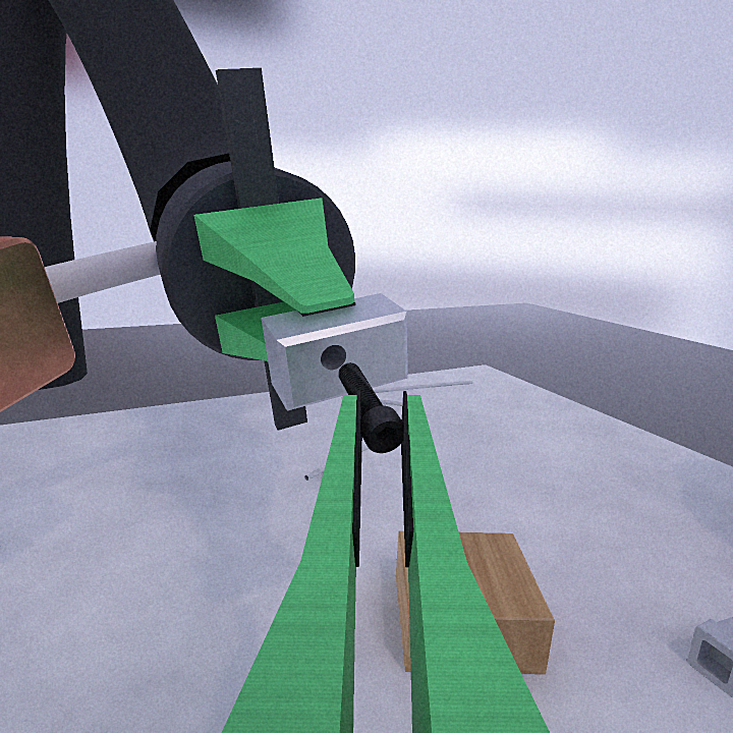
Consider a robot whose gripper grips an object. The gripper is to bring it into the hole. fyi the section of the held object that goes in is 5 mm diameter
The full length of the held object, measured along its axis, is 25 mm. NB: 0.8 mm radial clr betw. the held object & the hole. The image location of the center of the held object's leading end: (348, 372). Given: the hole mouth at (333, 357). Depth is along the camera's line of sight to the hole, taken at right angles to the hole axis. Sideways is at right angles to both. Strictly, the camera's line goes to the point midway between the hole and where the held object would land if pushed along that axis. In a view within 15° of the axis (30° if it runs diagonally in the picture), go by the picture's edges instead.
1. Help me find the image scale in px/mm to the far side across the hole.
3.6
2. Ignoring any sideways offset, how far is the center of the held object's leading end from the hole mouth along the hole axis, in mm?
10.8 mm
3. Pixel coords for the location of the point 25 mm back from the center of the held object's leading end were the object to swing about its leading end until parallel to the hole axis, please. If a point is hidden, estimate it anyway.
(400, 430)
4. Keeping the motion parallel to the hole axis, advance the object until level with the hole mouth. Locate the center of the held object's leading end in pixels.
(331, 352)
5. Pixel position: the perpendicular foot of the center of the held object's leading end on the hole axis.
(350, 376)
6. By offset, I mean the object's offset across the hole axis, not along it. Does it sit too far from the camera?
No.
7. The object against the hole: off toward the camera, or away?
toward the camera
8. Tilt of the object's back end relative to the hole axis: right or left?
left
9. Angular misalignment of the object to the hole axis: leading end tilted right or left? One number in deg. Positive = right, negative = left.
+6
